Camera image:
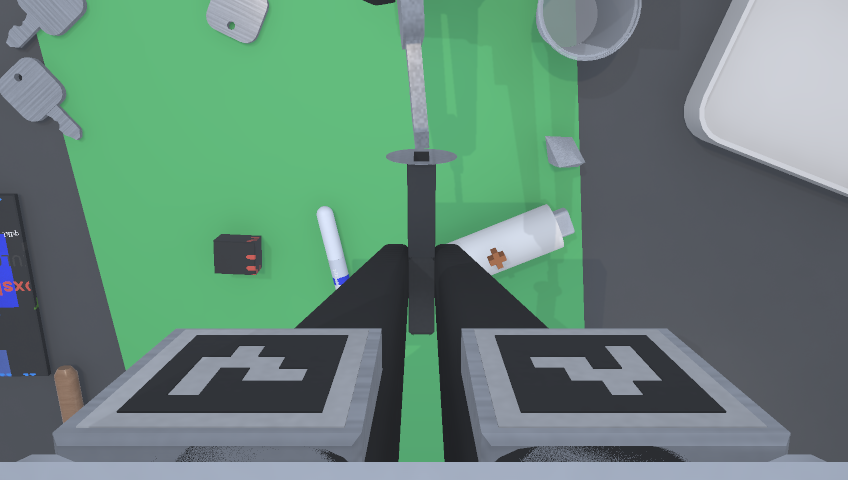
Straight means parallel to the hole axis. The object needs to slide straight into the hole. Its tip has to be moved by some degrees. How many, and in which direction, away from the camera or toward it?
9.8 degrees, away from the camera.
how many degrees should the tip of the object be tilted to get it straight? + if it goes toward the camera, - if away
-9.8°
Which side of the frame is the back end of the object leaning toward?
Left
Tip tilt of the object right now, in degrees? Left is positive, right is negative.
-5.3°
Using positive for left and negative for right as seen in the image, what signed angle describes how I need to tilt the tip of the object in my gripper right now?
5.3°
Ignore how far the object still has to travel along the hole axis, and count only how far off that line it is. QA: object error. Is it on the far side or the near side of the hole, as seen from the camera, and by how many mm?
Near side, 7.7 mm
